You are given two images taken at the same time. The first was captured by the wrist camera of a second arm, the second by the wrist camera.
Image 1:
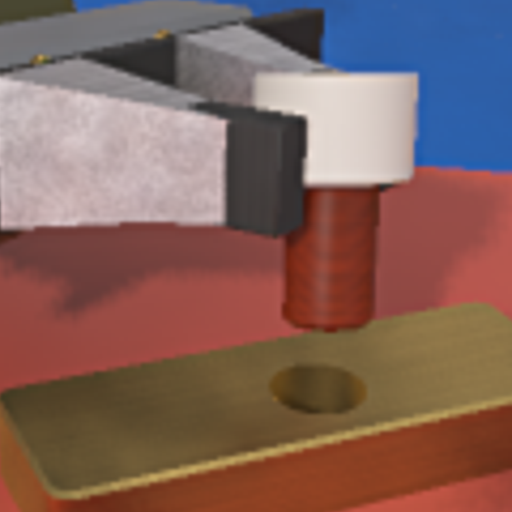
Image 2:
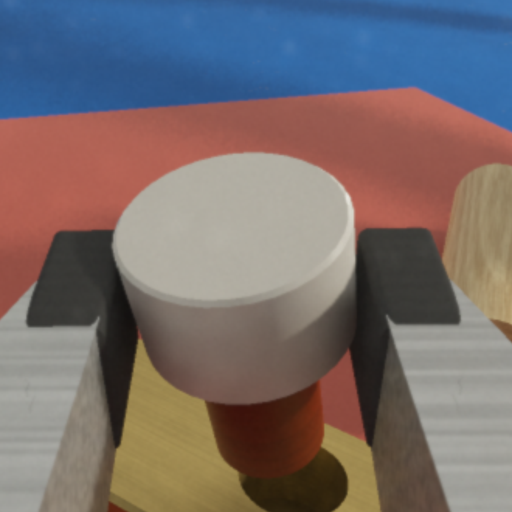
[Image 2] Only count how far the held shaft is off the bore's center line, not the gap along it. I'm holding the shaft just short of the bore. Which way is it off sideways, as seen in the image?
Left.
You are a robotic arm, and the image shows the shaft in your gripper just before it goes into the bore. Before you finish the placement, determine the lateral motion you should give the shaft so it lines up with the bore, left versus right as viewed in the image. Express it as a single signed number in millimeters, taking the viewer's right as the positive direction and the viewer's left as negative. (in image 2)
+4.3 mm
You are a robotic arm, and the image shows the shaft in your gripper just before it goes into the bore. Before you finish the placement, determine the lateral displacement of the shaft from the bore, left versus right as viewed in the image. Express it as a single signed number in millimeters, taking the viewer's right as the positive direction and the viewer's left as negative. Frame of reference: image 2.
-4.3 mm
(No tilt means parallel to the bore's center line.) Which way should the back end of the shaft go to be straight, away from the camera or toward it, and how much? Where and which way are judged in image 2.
Away from the camera, 14 degrees.
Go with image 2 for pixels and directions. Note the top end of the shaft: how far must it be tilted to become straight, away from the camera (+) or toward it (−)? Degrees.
14°
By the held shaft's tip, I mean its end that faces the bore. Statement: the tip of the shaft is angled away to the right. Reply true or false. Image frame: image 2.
true
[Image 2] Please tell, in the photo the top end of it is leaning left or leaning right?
left
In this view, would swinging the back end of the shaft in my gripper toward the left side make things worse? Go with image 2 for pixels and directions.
Yes
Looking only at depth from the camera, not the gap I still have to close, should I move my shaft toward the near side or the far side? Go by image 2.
Toward the far side.
